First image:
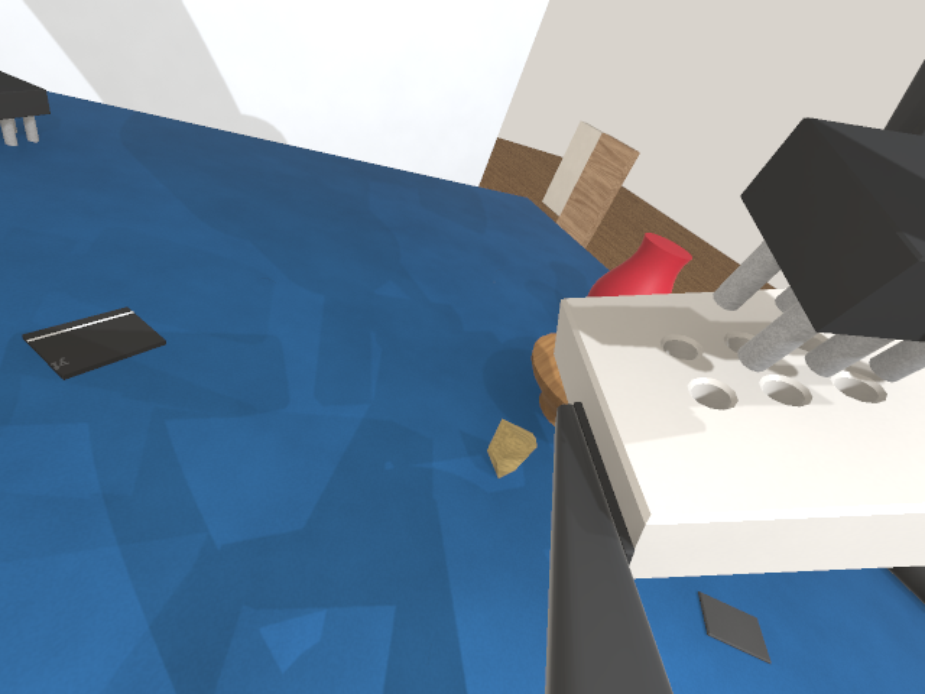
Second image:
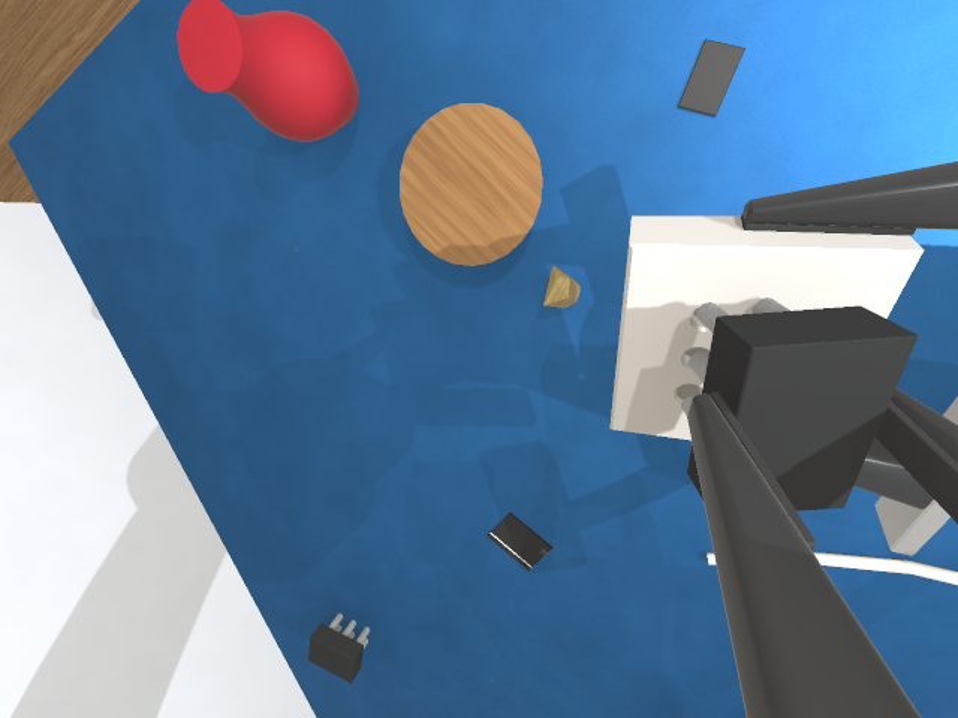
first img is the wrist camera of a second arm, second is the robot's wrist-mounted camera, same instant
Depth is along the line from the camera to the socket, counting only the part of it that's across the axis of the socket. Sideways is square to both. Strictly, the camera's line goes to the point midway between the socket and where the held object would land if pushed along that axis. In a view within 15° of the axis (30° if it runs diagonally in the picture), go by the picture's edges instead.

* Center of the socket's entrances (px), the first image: (764, 365)
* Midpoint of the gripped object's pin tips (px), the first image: (802, 334)
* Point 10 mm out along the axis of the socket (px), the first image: (789, 318)
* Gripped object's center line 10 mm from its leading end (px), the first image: (855, 296)
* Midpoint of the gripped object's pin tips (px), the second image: (725, 359)
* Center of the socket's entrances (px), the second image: (724, 361)
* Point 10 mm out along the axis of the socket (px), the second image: (729, 389)
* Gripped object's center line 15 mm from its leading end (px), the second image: (762, 395)
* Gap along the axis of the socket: 6 mm
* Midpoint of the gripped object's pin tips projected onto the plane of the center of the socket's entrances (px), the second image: (722, 344)
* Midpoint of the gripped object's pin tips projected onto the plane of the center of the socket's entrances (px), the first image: (788, 359)
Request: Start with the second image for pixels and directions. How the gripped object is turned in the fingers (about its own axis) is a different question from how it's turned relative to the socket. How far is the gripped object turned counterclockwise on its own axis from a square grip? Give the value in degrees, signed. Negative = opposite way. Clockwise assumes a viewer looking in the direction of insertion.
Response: 0
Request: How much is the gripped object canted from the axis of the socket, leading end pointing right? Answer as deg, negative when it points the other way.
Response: -20
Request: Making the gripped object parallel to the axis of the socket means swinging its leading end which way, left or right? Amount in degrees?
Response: 20° right
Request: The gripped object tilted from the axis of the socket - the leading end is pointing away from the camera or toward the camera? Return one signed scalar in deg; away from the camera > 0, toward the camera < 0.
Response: 4
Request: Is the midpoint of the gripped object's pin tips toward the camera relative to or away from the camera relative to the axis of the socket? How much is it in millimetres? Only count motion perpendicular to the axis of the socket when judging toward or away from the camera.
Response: 5 mm toward
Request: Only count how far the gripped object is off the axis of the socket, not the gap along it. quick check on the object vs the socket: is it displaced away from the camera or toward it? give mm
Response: toward the camera, 5 mm
